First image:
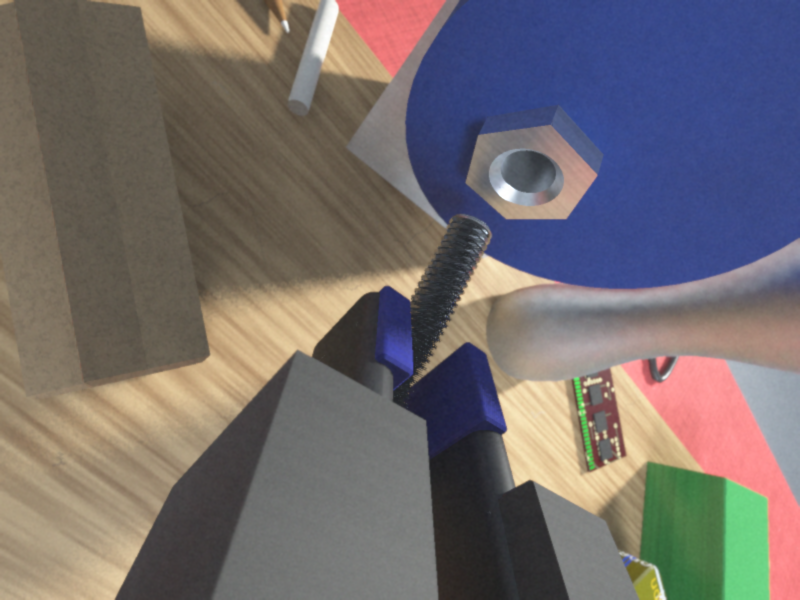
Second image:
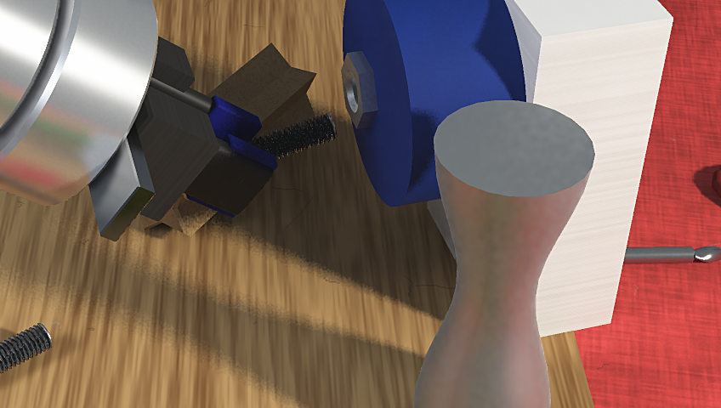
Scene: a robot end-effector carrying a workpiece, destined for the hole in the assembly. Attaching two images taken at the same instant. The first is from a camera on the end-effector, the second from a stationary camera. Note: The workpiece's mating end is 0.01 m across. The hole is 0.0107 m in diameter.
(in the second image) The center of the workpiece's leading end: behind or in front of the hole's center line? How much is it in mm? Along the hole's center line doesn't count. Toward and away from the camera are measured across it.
behind, 7.5 mm

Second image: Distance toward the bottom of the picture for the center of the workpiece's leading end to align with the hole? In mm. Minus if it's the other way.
-10.4

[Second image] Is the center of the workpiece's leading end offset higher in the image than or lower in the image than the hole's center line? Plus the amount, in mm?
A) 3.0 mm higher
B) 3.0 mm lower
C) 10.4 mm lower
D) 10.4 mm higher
C

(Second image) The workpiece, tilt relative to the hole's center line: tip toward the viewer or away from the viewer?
toward

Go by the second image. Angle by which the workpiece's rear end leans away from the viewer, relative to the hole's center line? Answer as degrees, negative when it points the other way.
4
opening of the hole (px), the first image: [524, 179]
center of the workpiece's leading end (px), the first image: [471, 226]
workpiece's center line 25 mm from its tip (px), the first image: [421, 327]
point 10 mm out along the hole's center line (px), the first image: [509, 217]
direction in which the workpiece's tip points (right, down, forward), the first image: [0.46, -0.87, 0.20]
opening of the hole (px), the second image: [351, 91]
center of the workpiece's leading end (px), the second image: [332, 125]
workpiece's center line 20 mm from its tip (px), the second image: [276, 144]
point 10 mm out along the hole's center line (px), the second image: [322, 95]
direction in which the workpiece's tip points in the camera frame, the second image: [0.93, -0.33, 0.15]
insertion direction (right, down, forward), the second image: [0.96, -0.16, 0.24]
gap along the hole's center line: 6.5 mm
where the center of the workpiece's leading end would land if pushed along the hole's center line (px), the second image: [351, 122]
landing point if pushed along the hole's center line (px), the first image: [481, 204]

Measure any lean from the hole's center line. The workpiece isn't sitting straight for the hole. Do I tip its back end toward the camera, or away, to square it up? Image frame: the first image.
Toward

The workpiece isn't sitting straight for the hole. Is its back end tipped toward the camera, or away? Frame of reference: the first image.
Away
